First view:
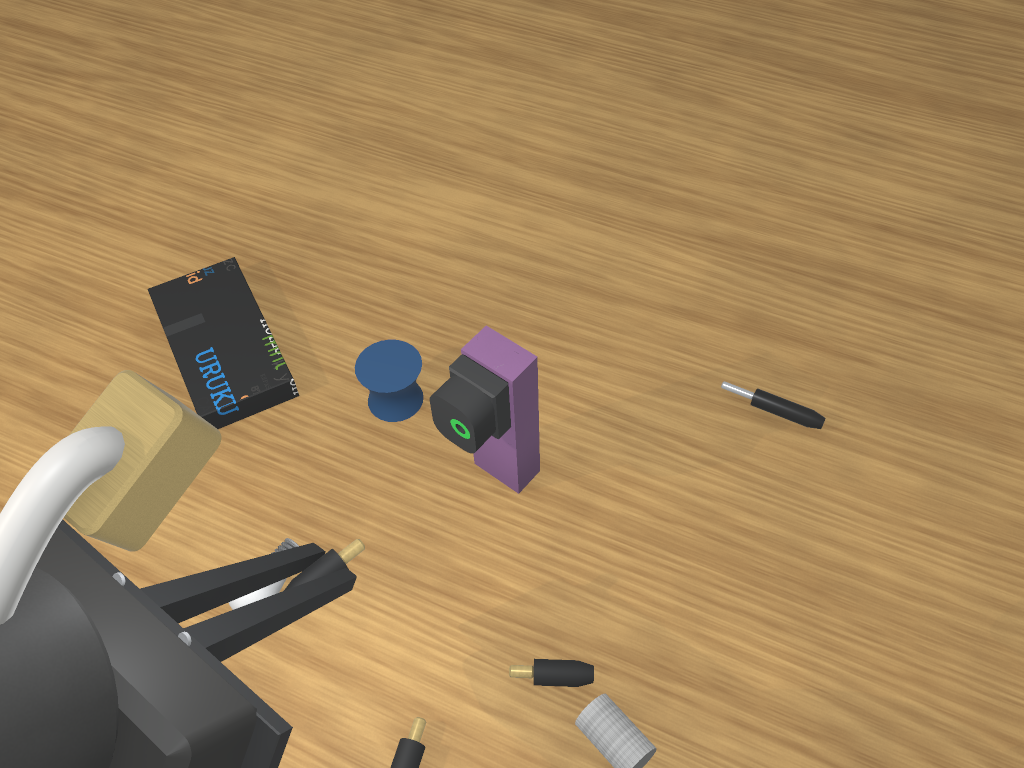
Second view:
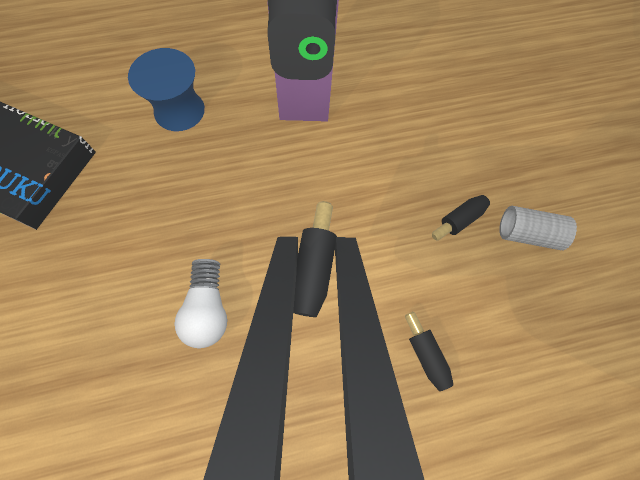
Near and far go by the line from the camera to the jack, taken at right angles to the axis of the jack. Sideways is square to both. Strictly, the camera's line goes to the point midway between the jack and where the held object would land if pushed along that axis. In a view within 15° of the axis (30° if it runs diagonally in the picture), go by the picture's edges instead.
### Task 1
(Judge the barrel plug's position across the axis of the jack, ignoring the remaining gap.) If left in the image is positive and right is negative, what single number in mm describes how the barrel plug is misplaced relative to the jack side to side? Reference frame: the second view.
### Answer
-5.0 mm

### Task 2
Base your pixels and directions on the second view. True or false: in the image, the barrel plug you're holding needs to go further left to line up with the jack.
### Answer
True

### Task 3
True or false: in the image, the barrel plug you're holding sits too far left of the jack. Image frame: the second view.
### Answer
False

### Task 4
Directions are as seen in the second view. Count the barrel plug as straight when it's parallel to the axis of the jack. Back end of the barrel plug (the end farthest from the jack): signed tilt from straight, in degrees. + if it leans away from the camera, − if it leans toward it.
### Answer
2.4°

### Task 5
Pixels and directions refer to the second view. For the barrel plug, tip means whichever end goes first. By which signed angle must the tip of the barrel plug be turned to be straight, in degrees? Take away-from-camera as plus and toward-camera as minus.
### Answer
+2.4°

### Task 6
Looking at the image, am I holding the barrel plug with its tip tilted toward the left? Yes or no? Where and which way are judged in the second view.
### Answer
No
